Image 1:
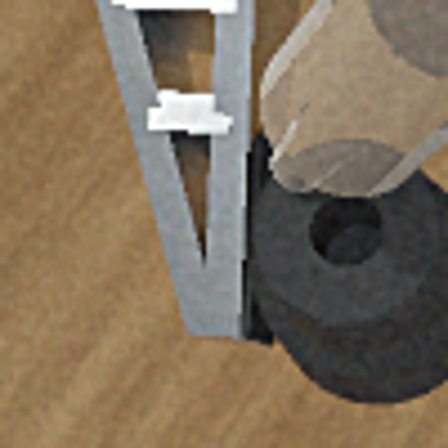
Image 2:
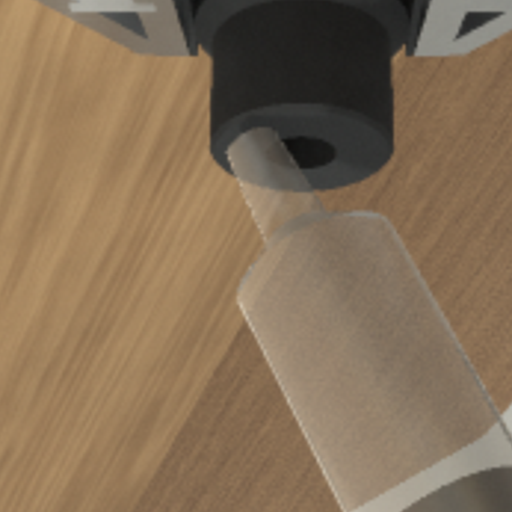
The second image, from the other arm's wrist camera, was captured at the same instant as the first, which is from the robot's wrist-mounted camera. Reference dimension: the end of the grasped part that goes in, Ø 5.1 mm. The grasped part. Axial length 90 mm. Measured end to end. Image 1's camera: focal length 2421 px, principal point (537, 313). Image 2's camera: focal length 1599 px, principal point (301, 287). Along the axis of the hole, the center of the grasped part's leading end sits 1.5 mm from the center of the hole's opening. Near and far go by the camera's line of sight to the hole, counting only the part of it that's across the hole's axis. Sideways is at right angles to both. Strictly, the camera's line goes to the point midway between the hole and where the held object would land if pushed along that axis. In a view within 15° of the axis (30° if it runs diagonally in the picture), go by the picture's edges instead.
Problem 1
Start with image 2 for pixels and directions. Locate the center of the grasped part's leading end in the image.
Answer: (251, 145)

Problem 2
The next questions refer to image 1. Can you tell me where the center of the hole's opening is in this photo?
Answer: (346, 230)

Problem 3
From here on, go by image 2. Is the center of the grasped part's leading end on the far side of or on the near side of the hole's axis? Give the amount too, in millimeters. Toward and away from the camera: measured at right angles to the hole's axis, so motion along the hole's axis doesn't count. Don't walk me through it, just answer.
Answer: near side, 4.2 mm

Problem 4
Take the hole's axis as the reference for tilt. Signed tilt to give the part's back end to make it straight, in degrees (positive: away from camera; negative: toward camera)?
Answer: +7°

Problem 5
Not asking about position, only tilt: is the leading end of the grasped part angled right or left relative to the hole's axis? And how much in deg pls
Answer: left, 25°

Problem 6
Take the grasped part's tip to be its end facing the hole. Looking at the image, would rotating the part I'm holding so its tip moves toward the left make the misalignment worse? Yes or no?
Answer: Yes

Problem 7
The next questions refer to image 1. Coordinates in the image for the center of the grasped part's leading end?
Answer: (298, 166)

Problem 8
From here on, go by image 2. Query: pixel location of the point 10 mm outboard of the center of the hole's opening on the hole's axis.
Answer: (301, 271)

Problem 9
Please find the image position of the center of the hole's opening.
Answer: (301, 153)

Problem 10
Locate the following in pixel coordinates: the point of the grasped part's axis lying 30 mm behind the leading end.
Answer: (433, 486)

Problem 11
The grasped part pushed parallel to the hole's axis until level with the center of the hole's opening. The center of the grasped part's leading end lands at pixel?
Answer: (252, 127)

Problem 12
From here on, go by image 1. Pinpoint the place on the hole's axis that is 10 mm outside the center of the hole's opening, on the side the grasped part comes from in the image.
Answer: (327, 193)

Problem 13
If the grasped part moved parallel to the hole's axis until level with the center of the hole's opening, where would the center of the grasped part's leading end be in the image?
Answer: (301, 172)

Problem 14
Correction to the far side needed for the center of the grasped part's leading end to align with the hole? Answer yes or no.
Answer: no
